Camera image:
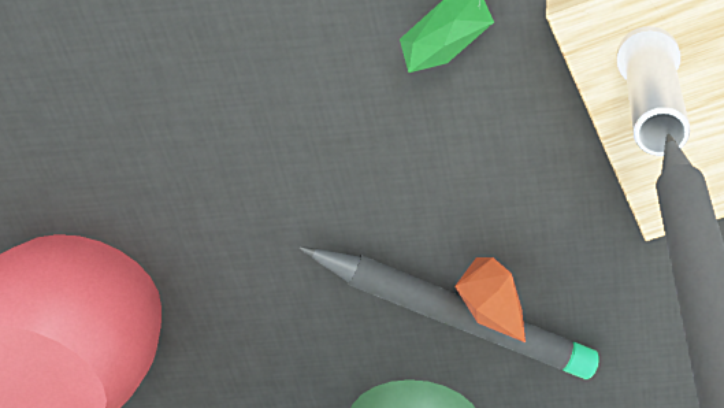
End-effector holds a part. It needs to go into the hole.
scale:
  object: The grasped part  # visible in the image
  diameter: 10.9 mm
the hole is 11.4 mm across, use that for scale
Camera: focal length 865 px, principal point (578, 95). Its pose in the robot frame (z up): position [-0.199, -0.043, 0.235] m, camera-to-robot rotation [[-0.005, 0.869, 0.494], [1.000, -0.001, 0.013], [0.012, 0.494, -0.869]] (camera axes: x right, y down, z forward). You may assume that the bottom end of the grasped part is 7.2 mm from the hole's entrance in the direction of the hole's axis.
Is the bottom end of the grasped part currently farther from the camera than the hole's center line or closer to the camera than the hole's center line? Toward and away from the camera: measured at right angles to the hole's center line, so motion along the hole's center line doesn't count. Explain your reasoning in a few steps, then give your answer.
Leading end at (668, 135), hole at (662, 133)
Gap along the axis ≈ 7.2 mm
Pushed straight in, it lands at (665, 119)
Its miss has a component of 12.6 px closer to the camera
Scale that way ≈ 3.48 px/mm
Offset = 12.6 / 3.48 = 3.6 mm
So: Closer

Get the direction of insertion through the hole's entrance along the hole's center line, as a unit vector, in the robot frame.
[0.00, 0.00, -1.00]

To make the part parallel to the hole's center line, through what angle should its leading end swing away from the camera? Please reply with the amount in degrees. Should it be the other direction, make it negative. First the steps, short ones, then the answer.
If it were straight, the part would be seen about 33° from end-on
It's seen about 33° from end-on
Its back end leans 33 - 33 = 0°
So: 0

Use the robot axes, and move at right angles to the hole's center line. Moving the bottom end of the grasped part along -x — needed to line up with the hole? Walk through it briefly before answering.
Move right ≈ -1.5 mm, along [-0.21, 0.98, 0.00]
Move farther from the camera ≈ 3.6 mm, along [0.98, 0.21, 0.00]
x: -1.5 × -0.21 + 3.6 × 0.98 = 3.8 mm
So: No

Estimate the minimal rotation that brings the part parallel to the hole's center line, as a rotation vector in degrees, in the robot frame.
[2, 0, 0]

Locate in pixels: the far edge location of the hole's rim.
(665, 152)

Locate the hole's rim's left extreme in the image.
(639, 137)

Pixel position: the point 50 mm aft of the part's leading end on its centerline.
(703, 280)

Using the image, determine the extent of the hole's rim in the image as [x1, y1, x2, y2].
[638, 113, 685, 152]

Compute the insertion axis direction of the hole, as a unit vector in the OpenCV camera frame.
[-0.01, -0.49, 0.87]

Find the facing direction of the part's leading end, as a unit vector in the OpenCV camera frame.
[-0.04, -0.50, 0.87]

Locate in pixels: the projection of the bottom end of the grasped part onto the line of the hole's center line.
(664, 149)
